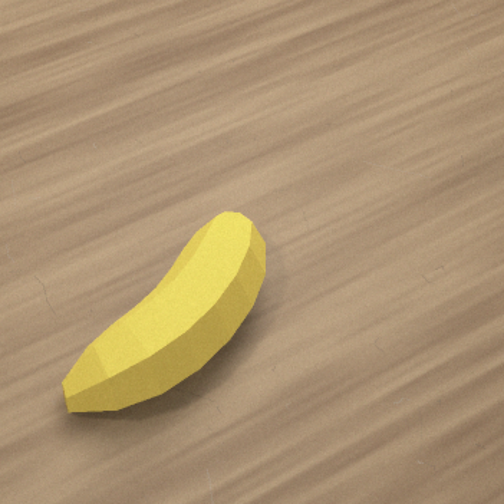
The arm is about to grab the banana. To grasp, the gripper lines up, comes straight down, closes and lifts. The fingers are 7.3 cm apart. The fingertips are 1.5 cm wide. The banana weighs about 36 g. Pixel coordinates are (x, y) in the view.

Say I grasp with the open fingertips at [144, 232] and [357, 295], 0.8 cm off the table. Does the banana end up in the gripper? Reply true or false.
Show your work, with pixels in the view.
Way in: clear.
The fingers overlap it by 1.6 cm from their tips.
Width at the pads: 2.7 cm
Once gripped, the pads press on it about 10° from head-on.
Weight: about 36 g
Center of mass: [183, 310], 2.7 cm horizontally from the middle of where it's gripped
The pads can hold that.
Answer: true
